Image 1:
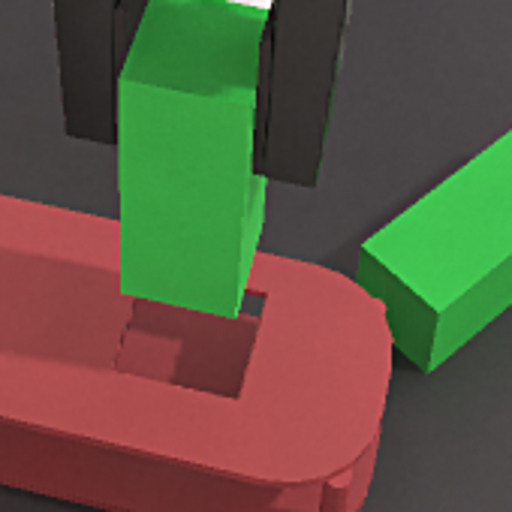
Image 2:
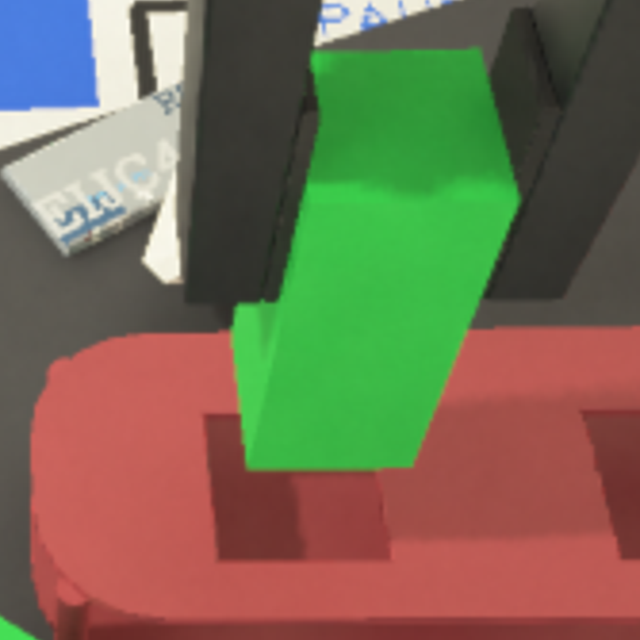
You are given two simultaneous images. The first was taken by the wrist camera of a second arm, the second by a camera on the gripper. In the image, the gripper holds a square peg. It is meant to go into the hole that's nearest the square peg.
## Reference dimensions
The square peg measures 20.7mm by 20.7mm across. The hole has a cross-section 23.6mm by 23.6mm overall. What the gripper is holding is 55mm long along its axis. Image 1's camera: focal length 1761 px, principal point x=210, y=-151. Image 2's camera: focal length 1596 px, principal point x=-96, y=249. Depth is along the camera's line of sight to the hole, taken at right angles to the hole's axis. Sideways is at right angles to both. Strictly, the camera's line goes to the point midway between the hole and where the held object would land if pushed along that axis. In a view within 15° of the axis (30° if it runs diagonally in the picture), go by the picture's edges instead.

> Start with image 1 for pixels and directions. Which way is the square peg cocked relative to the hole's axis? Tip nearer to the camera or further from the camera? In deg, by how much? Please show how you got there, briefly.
If it were straight, the square peg would be seen about 36° from end-on
It's seen about 36° from end-on
Its top leans 36 - 36 = 0°
=> 0 deg
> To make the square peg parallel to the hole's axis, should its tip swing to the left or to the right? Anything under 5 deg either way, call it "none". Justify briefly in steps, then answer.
Tip at x=192, y=258
50 mm back along its center line: x=200, y=66
If it were straight, that would be at x=200, y=66
The difference has a component of 0.0 px to the left
At about 6.3 px/mm, that's 0.0 / 6.3 = 0.0 mm
Its top leans asin(0.0 / 50) = 0° that way
=> none
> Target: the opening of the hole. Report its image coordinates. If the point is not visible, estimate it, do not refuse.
x=190, y=329
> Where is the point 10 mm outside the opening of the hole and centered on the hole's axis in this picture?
x=192, y=297
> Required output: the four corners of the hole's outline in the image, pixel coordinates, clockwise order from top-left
x=146, y=264, x=266, y=291, x=238, y=398, x=111, y=368
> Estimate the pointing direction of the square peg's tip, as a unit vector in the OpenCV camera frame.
[-0.03, 0.76, 0.65]
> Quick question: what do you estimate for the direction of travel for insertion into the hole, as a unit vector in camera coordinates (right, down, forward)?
[-0.03, 0.76, 0.65]
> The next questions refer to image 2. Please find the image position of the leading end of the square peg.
x=318, y=399
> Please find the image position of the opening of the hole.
x=295, y=483
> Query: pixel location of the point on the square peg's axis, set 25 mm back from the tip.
x=349, y=290
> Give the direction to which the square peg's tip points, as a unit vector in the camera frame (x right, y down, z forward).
[0.06, 0.59, 0.80]
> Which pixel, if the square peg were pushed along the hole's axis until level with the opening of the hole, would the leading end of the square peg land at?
x=295, y=480
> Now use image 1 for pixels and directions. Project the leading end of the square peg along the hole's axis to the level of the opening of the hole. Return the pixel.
x=190, y=331
